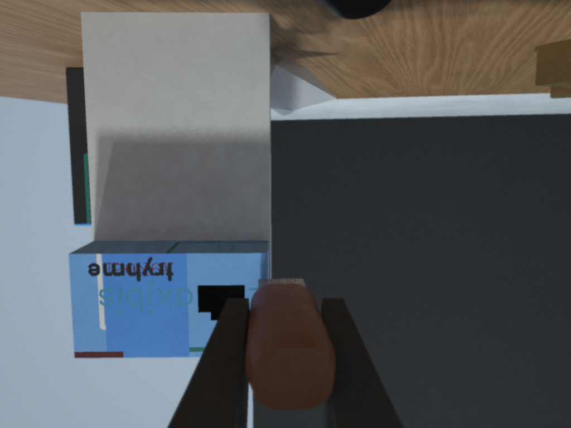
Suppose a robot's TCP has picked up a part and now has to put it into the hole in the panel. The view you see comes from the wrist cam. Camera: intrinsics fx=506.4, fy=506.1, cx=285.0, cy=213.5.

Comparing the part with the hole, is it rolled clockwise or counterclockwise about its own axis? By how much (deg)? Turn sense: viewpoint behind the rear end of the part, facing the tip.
0°
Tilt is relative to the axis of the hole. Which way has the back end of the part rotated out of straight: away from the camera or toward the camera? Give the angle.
Toward the camera, 2°
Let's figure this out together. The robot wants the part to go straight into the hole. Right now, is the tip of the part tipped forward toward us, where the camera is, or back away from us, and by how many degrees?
Back away from us, 2 degrees.
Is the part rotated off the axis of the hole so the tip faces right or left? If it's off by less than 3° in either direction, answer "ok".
ok
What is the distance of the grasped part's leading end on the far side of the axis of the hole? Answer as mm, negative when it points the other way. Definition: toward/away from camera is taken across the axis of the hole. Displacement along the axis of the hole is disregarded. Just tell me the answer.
-5
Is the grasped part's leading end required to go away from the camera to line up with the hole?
yes
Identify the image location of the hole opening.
(221, 298)
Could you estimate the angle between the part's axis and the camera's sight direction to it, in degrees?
15°
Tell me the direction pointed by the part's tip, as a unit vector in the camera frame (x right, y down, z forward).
[-0.04, -0.11, 0.99]
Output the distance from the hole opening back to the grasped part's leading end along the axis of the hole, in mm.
2 mm
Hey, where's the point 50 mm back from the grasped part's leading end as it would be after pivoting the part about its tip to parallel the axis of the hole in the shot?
(283, 377)
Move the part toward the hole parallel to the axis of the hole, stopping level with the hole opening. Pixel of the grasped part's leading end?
(280, 289)
